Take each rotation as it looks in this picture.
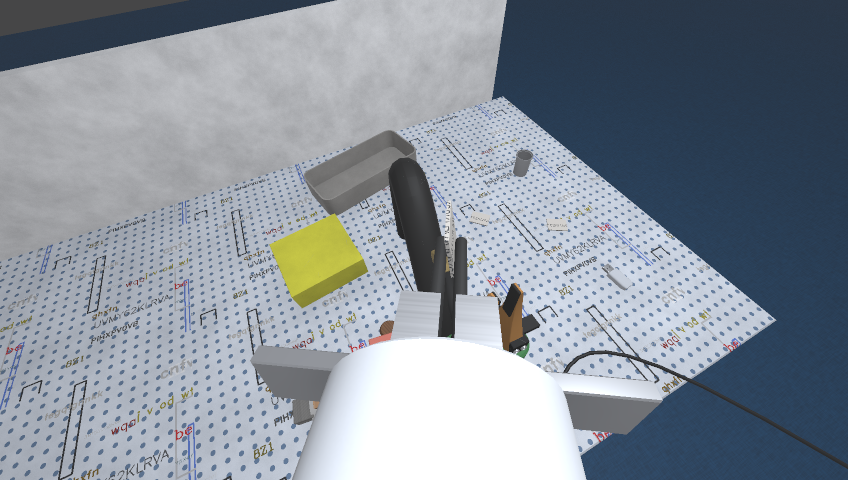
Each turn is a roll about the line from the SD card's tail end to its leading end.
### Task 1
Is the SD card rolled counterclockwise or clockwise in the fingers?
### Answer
counterclockwise

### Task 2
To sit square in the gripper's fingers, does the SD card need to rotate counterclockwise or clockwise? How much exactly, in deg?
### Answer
9° clockwise
